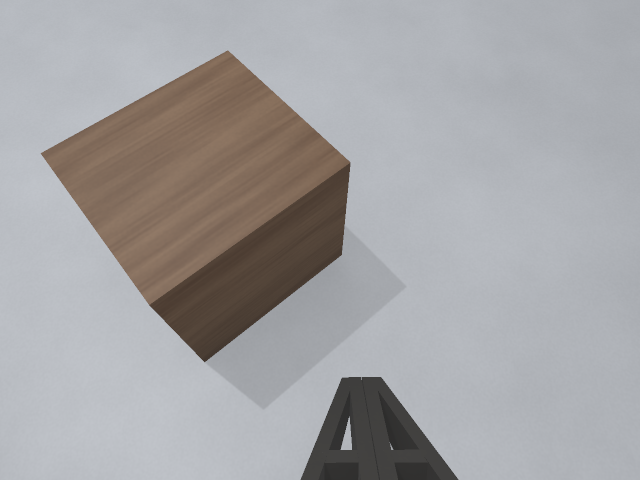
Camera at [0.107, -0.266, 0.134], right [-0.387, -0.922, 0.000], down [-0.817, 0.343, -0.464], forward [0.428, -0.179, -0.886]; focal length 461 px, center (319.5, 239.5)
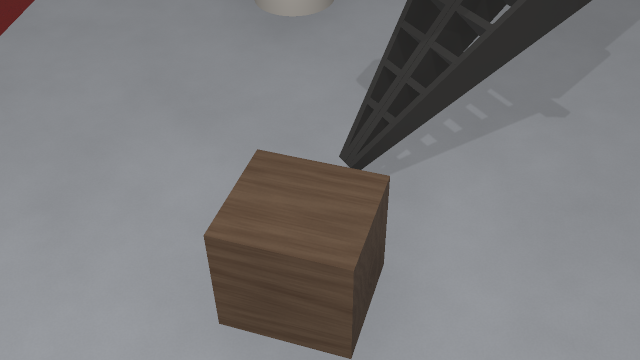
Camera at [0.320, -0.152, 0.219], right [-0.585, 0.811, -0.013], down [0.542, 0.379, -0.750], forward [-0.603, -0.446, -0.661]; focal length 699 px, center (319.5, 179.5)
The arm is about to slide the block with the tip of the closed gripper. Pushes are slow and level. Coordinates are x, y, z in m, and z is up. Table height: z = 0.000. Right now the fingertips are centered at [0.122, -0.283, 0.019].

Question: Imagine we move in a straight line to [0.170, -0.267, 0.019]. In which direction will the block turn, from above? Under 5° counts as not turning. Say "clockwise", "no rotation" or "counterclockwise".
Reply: no rotation
